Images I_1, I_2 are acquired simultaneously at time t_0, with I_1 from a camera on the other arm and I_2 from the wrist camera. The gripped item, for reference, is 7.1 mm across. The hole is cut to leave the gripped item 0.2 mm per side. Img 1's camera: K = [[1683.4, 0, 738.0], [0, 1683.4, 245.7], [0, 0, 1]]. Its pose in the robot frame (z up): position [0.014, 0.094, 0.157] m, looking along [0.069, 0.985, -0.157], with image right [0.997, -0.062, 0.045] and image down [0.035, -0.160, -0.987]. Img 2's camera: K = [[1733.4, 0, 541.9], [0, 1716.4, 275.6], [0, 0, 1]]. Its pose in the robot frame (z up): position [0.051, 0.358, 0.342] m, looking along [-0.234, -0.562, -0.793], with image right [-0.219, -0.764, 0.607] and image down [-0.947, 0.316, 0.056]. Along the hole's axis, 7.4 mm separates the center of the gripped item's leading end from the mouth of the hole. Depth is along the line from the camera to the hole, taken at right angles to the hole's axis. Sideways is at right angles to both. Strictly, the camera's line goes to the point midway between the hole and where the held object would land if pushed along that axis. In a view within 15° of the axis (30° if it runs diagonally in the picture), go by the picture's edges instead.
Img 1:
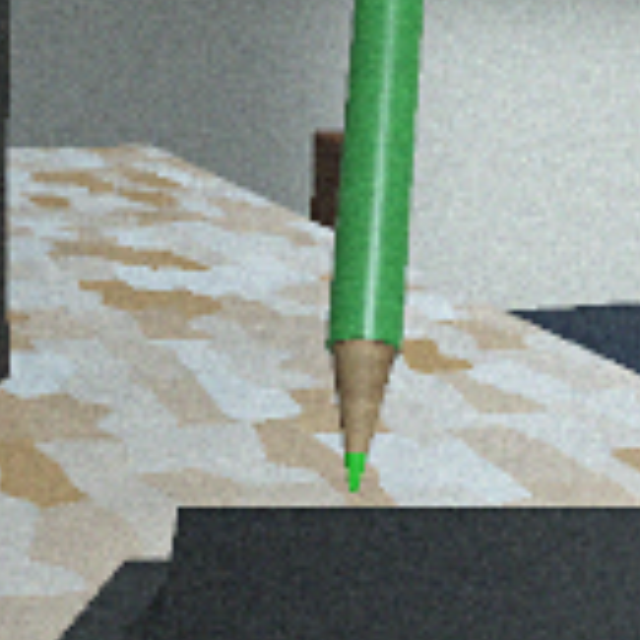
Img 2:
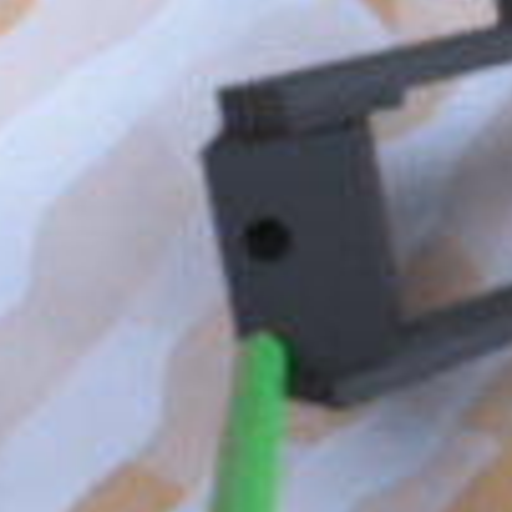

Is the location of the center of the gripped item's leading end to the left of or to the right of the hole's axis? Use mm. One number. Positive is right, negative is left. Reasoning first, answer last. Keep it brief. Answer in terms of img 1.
Leading end at [353, 491], hole at [485, 563]
Gap along the axis ≈ 7.4 mm
Pushed straight in, it lands at [344, 570]
Its miss has a component of 139.2 px left
Scale that way ≈ 11.34 px/mm
Offset = 139.2 / 11.34 = 12.3 mm
Final answer: -12.3
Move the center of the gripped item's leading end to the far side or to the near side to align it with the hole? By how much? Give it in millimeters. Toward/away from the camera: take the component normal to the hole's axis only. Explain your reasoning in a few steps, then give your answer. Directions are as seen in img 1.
Img 1: leading end at [353, 491], hole at [485, 563]
Img 2: leading end at [261, 334], hole at [267, 240]
Let g be the gap along the axis, d the offset away from img 1's camera, and s the offset to the right in img 1
s ≈ -12.3 mm
In img 1 it looks 5.9 mm out along the axis: 0.96 g - 0.28 d - 0.01 s = 5.9
In img 2 it looks 13.2 mm out along the axis: 0.24 g + 0.73 d - 0.64 s = 13.2
Solving: g = 7.4 mm, d = 4.9 mm
Final answer: 4.9 mm to the near side
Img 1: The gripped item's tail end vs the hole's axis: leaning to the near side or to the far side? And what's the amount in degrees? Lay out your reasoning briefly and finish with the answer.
Leading end at [353, 491]
50 mm back along its center line: [388, 17]
If it were straight, that would be at [402, 38]
The difference has a component of 20.8 px to the near side
At about 5.34 px/mm, that's 20.8 / 5.34 = 3.9 mm
Its tail end leans asin(3.9 / 50) = 4° that way, so its leading end points to the far side
Final answer: 4 deg to the near side
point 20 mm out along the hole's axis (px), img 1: [499, 355]
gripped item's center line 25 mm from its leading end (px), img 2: [256, 382]
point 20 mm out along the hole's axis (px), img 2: [251, 269]
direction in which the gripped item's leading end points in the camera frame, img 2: [-0.12, -0.23, 0.96]
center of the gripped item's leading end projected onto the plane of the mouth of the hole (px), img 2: [267, 322]
